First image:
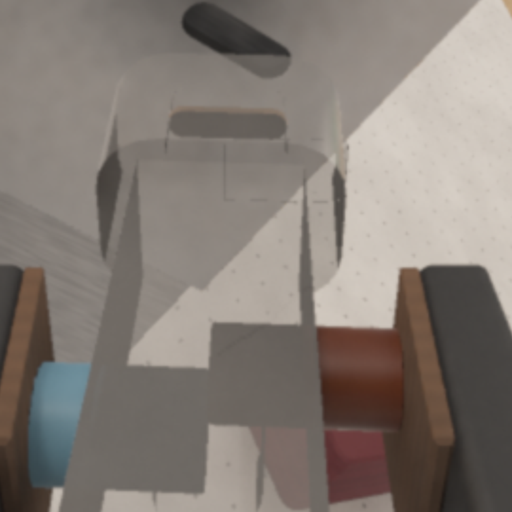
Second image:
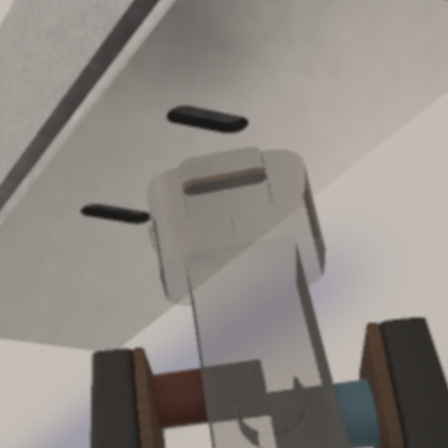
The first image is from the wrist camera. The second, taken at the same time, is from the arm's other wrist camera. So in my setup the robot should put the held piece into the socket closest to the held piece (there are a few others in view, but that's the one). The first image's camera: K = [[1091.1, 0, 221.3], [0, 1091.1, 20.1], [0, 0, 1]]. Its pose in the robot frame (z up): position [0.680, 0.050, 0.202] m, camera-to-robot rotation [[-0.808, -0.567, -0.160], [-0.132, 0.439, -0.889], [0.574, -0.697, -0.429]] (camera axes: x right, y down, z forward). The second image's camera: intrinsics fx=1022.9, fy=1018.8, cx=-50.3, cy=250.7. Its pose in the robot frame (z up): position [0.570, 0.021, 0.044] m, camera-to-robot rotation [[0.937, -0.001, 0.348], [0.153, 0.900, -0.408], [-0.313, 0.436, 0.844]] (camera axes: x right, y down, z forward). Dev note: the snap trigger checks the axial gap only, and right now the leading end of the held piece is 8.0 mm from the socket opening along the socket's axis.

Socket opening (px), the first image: (236, 41)
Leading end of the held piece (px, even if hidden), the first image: (229, 99)
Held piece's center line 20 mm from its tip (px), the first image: (219, 234)
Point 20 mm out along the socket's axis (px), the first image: (239, 159)
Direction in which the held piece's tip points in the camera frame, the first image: [0.05, -0.52, 0.85]
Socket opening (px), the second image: (207, 119)
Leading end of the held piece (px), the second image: (219, 157)
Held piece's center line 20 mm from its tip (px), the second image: (244, 282)
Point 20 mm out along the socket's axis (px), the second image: (224, 238)
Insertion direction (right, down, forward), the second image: [0.00, -0.89, 0.46]
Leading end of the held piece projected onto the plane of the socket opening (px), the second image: (212, 112)
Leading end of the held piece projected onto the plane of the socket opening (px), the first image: (228, 55)

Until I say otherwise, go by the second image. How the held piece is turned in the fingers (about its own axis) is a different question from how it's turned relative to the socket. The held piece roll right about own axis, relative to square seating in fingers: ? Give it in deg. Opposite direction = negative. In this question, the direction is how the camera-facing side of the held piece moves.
0

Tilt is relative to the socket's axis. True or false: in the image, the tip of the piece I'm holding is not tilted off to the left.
False

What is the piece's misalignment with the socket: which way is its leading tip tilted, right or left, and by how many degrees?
Left, 3 degrees

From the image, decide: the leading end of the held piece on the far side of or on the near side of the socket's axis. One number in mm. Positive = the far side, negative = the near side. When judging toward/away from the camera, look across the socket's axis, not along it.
-1.8

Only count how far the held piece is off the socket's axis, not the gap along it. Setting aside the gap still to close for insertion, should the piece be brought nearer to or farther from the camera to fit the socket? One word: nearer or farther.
farther

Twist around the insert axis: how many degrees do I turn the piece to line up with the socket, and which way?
35°, clockwise

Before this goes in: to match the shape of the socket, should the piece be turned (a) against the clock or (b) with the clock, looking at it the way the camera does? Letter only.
b

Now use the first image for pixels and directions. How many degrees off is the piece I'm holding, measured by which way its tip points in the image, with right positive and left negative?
3°
